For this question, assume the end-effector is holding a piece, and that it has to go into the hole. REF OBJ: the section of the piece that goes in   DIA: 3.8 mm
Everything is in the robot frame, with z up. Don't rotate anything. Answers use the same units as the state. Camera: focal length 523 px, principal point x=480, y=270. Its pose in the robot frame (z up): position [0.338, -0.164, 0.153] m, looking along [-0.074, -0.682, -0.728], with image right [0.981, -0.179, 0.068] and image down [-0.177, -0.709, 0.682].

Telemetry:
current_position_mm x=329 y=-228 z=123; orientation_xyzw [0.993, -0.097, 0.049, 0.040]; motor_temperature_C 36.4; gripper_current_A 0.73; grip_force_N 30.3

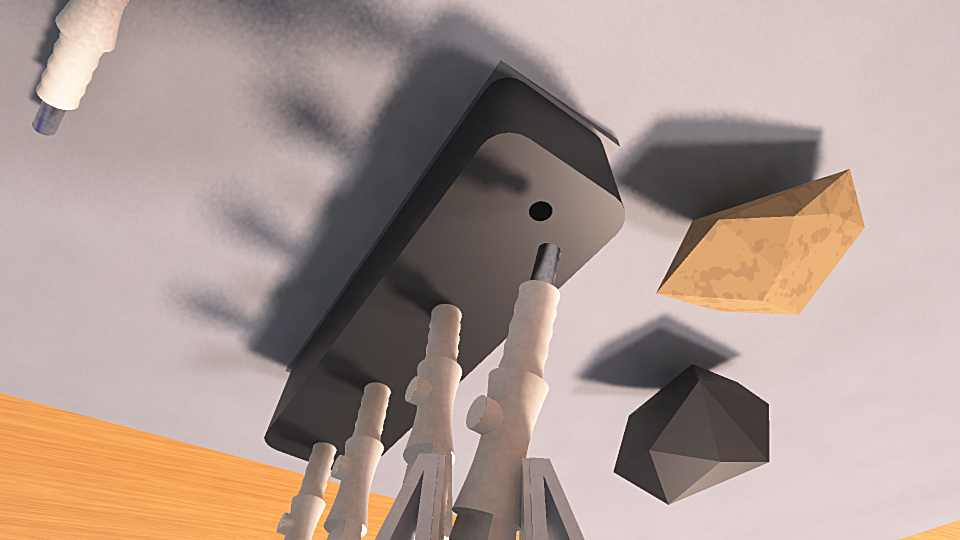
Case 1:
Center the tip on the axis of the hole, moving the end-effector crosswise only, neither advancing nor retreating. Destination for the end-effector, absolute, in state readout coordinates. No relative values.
x=328 y=-227 z=123

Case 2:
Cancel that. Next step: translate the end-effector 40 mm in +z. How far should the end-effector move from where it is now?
x=0 y=0 z=40
